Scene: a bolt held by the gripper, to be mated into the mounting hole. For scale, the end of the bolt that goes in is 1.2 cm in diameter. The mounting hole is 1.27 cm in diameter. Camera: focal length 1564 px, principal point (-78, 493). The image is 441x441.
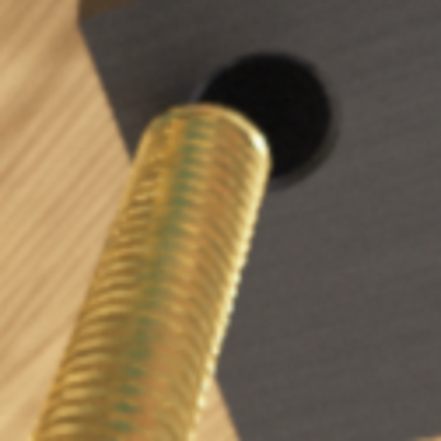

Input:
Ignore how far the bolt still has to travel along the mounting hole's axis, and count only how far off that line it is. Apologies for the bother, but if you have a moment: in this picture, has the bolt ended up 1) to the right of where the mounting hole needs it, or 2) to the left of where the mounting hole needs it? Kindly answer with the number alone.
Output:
2
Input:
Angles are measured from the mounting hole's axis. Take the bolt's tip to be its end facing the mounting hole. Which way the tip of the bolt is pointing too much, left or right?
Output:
It points too much to the right.
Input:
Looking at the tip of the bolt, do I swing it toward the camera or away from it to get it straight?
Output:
Away
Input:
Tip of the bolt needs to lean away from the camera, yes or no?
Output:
Yes
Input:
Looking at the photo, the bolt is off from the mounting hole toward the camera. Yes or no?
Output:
No
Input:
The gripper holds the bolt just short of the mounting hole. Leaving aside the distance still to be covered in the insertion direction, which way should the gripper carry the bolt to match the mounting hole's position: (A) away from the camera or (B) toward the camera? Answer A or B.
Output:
B
